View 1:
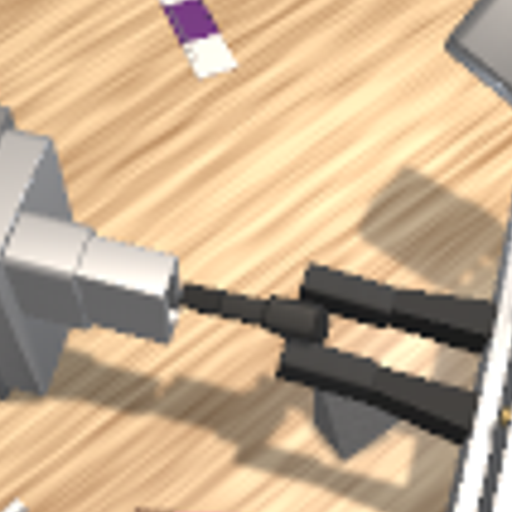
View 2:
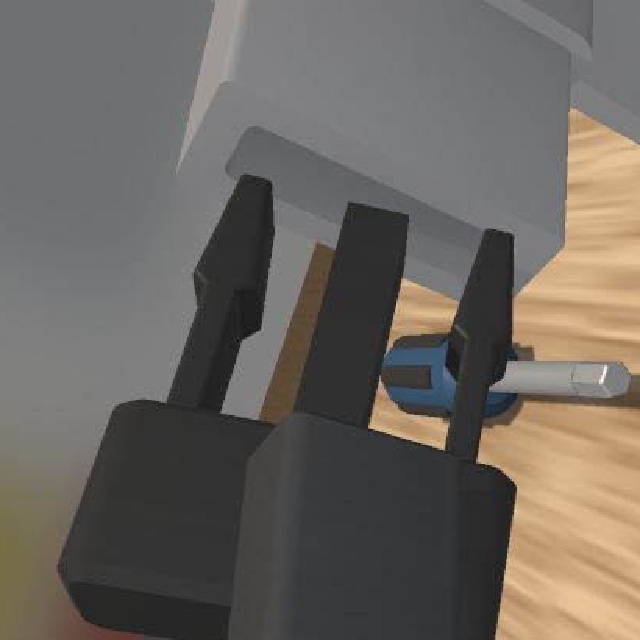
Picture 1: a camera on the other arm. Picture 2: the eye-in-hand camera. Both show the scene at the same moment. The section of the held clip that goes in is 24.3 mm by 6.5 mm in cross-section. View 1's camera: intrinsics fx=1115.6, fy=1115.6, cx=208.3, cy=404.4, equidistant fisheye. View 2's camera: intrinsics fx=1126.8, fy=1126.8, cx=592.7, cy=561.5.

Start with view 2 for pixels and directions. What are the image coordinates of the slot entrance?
(376, 212)
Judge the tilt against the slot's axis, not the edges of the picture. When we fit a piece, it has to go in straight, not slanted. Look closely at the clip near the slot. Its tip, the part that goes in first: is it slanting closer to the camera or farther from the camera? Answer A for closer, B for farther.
B
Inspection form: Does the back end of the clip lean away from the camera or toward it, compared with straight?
The back end leans 2° toward the camera.
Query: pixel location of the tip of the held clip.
(378, 232)
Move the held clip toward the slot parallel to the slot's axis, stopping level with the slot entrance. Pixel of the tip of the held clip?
(383, 193)
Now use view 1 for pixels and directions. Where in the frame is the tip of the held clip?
(190, 297)
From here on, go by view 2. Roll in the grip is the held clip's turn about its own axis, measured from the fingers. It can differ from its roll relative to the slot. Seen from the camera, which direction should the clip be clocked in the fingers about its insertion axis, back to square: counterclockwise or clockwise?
clockwise
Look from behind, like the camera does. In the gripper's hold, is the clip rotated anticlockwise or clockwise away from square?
It's rotated anticlockwise by 23 degrees.
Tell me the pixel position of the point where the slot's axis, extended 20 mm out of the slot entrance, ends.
(351, 409)
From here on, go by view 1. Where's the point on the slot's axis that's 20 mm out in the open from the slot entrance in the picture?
(245, 321)
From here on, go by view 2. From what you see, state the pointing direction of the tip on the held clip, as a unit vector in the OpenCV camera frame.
[0.09, -0.88, 0.47]
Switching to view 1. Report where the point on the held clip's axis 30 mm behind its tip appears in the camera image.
(299, 321)
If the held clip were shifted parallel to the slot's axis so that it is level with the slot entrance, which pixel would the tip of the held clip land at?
(175, 293)
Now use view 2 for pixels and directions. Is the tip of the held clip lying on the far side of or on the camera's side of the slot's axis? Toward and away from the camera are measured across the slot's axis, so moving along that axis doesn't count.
camera's side
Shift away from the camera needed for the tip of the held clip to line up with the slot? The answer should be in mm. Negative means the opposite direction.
2.4
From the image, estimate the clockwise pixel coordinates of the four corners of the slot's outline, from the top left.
(249, 121), (521, 247), (482, 288), (221, 174)
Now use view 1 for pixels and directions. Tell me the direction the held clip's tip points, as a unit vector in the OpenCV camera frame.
[-0.95, -0.23, 0.20]
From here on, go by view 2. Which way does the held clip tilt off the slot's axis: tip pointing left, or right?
right
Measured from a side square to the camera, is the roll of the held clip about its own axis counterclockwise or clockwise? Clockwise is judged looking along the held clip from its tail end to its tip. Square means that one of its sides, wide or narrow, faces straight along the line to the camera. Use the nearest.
counterclockwise
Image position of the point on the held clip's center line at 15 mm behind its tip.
(342, 377)
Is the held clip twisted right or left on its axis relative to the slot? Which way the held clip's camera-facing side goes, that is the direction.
left
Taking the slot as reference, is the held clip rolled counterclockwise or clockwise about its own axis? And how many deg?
counterclockwise, 23°
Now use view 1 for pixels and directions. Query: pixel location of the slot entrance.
(173, 302)
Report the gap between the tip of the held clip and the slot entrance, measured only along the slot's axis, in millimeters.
4.1 mm
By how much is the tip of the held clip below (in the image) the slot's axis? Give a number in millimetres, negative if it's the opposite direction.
-2.4
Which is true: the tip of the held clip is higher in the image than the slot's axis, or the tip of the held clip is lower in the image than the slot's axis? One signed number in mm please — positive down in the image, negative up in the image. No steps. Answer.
-2.4
